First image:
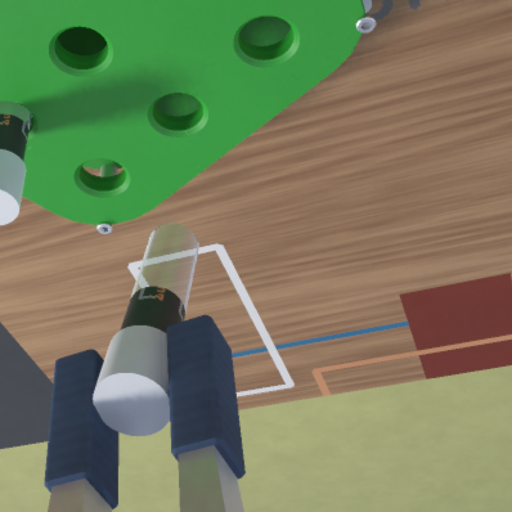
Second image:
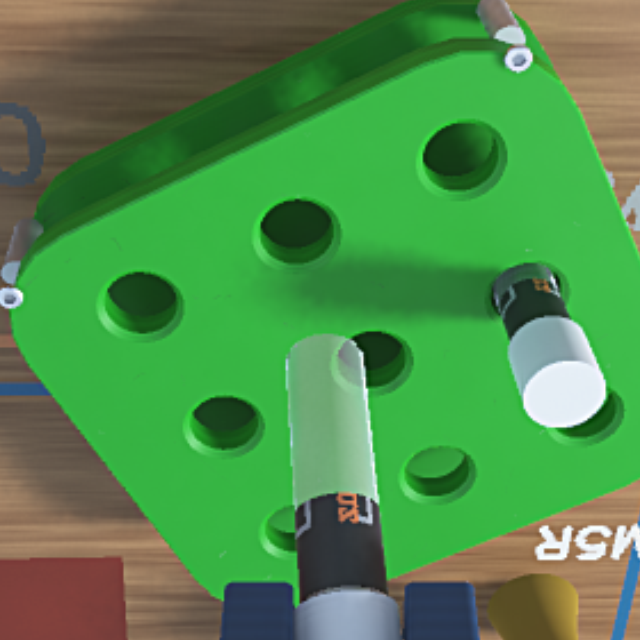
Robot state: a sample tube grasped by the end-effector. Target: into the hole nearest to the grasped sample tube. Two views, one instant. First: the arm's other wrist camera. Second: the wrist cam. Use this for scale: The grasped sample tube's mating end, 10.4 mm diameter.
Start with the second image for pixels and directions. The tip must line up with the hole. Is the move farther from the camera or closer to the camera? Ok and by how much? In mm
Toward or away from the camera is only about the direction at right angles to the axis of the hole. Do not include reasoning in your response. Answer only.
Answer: 2.2 mm farther
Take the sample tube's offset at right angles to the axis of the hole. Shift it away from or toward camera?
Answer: Away
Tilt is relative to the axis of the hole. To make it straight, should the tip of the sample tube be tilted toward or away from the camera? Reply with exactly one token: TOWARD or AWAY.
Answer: AWAY
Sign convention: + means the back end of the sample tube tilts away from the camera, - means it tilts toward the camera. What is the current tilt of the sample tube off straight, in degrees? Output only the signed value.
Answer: +21
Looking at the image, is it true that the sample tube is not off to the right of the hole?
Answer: No
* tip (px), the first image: (174, 242)
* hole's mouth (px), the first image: (177, 115)
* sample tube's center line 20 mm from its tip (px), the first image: (159, 299)
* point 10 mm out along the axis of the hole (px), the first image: (178, 144)
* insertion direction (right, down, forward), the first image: [0.04, -0.66, 0.75]
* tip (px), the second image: (323, 353)
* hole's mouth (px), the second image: (296, 235)
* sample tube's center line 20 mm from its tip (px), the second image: (334, 487)
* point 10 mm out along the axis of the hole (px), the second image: (299, 268)
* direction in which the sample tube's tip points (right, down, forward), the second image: [-0.07, -0.78, 0.62]
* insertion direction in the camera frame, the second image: [-0.06, -0.51, 0.86]
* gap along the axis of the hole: 35.9 mm
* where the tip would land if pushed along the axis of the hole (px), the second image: (309, 222)
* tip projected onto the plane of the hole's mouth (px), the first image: (173, 124)
